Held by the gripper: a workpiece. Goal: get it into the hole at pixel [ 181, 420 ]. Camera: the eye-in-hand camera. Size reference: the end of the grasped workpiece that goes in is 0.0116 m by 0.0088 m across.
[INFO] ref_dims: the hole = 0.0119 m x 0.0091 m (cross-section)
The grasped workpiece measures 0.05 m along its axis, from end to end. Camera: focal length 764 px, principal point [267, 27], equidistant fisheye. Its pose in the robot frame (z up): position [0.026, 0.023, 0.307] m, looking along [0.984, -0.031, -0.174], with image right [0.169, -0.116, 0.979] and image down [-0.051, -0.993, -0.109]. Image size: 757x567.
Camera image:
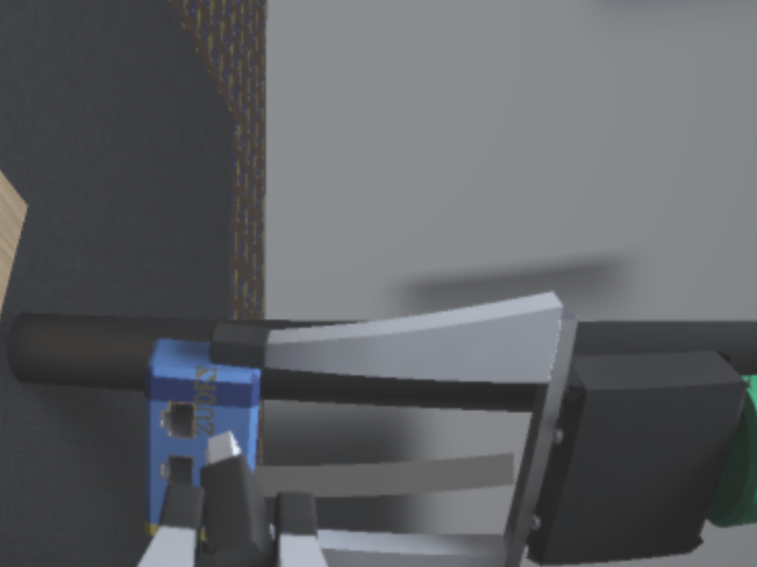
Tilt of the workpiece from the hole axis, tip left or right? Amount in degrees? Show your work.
Tip at [227, 450]
30 mm back along its center line: [236, 514]
If it were straight, that would be at [221, 514]
The difference has a component of 14.4 px right
At about 4.15 px/mm, that's 14.4 / 4.15 = 3.5 mm
Its tail end leans asin(3.5 / 30) = 7° that way, so its tip points left
Answer: left, 7°

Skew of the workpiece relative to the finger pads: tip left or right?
left

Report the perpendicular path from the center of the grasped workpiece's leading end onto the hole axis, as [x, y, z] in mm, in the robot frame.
[-2.4, 2.4, -13.6]

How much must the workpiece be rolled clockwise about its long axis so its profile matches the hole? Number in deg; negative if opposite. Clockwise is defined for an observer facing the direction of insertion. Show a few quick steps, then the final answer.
Across its tip, its midline runs from [212, 455] to [241, 444]
Matched to the hole, that would run from [211, 449] to [243, 450]
So it's rolled about 25° counterclockwise
Answer: 25

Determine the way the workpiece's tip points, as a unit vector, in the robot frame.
[0.96, 0.01, -0.29]
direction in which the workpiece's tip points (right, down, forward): [-0.12, -0.03, 0.99]
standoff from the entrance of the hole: 14.5 mm
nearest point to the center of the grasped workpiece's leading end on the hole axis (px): [176, 446]
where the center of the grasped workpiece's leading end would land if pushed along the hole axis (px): [229, 423]
